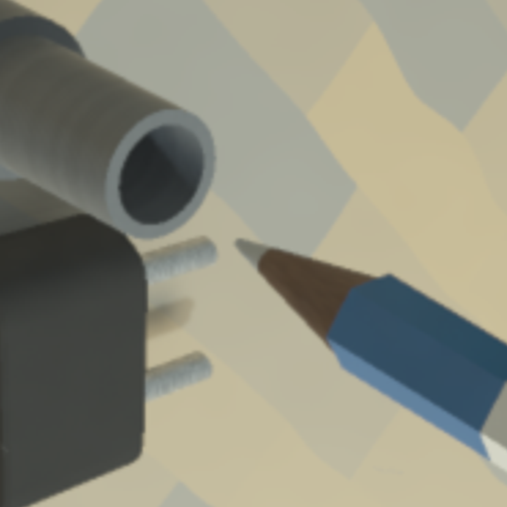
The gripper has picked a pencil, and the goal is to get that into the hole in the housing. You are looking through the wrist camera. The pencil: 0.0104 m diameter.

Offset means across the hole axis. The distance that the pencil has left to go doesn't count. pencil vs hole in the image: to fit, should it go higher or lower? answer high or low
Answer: high
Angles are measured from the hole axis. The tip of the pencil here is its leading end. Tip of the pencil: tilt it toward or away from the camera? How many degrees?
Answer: Away, 2°
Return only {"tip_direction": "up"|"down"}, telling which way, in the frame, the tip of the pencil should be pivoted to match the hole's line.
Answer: {"tip_direction": "down"}
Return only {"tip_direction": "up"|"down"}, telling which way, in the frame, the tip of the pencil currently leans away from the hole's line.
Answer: {"tip_direction": "up"}
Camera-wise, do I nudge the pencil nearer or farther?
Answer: farther
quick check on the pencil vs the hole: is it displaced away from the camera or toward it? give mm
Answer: toward the camera, 4 mm
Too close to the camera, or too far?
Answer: Too close.
